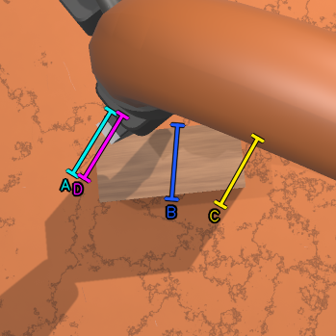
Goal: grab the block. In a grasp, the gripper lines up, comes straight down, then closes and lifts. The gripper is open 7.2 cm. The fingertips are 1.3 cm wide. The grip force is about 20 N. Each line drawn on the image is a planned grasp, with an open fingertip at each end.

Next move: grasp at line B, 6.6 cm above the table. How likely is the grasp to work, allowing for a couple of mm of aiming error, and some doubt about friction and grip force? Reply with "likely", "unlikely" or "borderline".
likely
